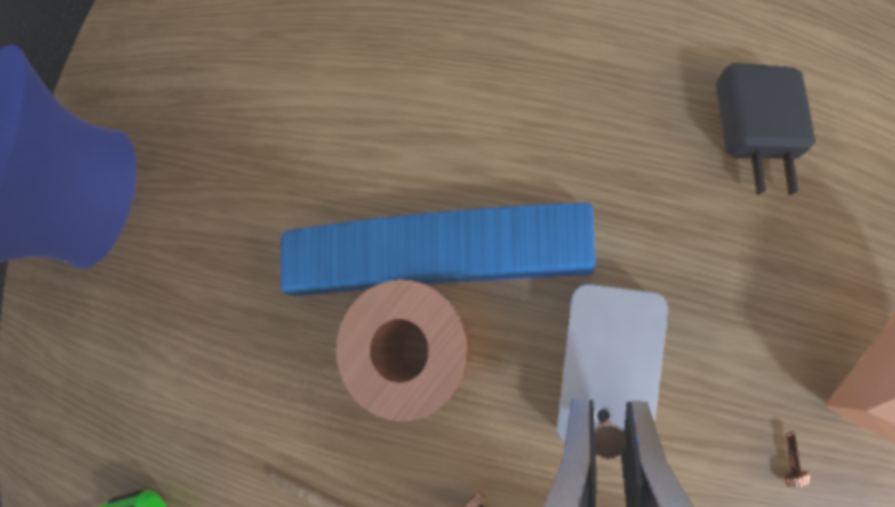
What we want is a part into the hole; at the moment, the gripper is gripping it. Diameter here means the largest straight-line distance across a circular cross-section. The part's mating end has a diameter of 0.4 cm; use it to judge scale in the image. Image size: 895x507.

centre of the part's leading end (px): (604,424)
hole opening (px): (603,416)
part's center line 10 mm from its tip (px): (606,433)
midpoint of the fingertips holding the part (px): (607,429)

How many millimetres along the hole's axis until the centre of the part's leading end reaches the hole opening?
Can't tell exactly when looking along the axis: probably 0 to 13 mm. A look from the side would settle it.
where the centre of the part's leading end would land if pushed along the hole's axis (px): (603,421)

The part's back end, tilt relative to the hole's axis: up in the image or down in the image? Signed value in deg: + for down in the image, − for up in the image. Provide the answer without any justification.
5

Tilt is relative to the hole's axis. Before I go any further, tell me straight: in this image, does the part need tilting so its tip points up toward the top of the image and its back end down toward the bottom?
No

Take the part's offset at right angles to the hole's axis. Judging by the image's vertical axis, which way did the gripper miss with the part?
Down

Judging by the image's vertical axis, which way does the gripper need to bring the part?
Up
